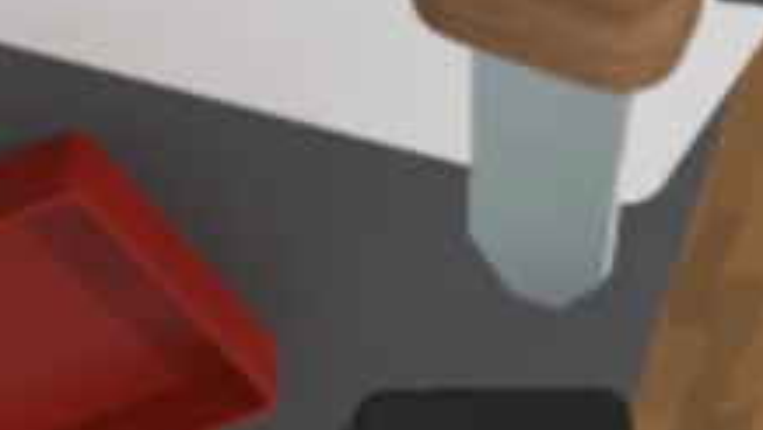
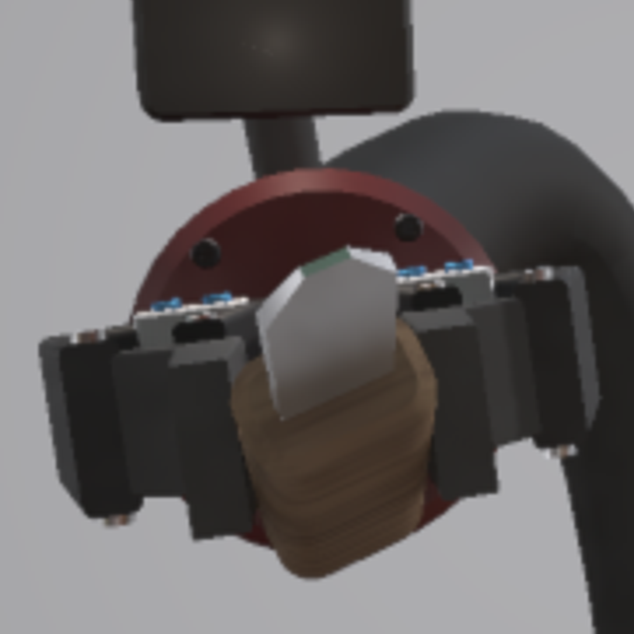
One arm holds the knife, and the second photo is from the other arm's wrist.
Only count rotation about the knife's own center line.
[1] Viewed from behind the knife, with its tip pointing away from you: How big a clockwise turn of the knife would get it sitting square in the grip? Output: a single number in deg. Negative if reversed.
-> -17
